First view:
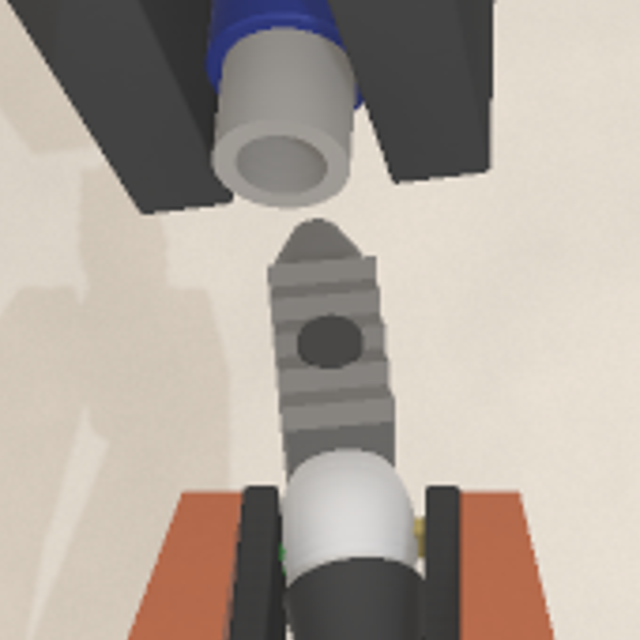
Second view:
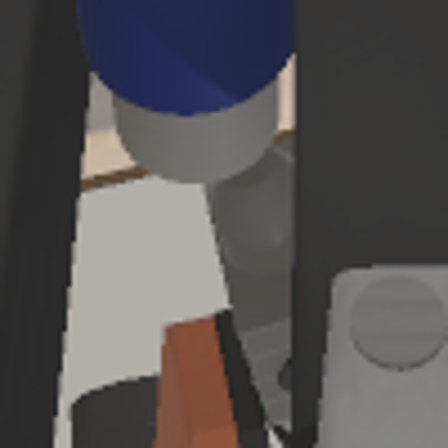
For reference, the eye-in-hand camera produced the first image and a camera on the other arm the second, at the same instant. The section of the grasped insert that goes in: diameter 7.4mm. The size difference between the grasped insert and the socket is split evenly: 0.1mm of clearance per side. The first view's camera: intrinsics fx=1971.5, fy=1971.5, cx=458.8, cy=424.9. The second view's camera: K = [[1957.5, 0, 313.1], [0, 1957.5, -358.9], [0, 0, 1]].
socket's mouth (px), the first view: [281, 165]
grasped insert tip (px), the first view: [315, 235]
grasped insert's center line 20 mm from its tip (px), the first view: [337, 438]
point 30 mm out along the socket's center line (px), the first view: [252, 479]
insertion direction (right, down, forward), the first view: [0.02, -0.85, 0.53]
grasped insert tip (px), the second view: [248, 164]
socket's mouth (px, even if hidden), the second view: [197, 112]
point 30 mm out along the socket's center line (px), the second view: [215, 330]
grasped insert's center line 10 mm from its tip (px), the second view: [272, 240]
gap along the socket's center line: 7.3 mm
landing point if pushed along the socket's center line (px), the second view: [244, 105]
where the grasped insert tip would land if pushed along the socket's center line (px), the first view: [321, 164]
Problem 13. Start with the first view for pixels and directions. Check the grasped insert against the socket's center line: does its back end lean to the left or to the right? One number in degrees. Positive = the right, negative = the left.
8
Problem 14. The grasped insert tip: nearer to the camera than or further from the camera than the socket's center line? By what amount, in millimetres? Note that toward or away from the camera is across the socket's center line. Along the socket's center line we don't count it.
0.6 mm nearer
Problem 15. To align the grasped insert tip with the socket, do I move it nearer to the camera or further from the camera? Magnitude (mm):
0.6 mm further
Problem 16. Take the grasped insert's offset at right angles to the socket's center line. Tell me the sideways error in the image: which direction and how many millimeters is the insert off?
Right, 3.2 mm
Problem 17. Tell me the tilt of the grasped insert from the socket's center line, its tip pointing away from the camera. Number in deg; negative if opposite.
4
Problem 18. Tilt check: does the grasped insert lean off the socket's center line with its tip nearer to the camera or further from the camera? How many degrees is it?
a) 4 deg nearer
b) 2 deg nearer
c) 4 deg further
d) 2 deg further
c
